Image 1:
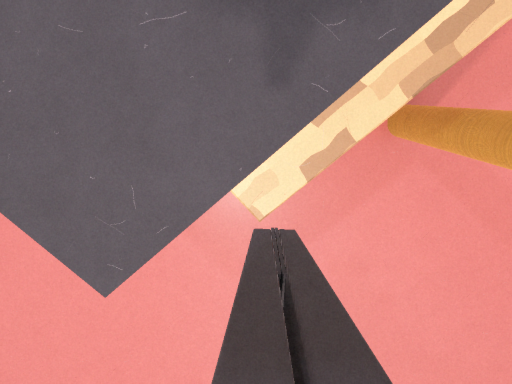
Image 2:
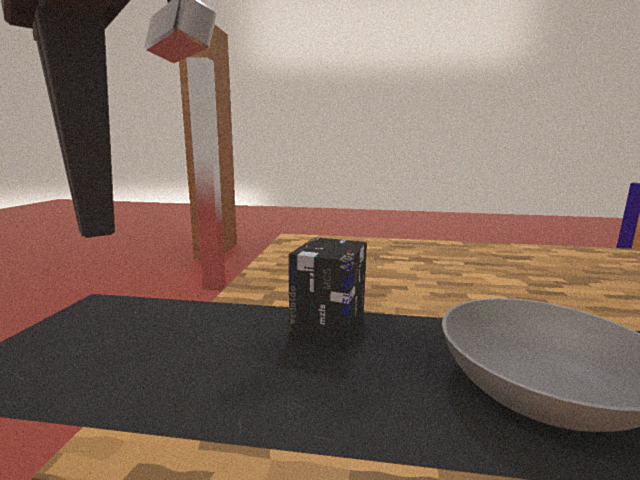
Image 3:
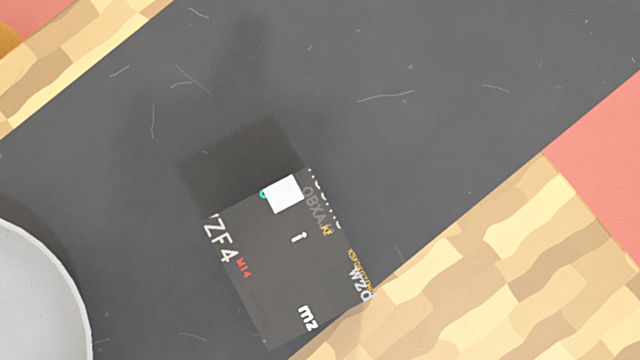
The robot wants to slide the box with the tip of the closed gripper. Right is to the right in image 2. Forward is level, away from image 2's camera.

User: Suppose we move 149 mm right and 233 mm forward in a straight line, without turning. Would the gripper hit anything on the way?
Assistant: No
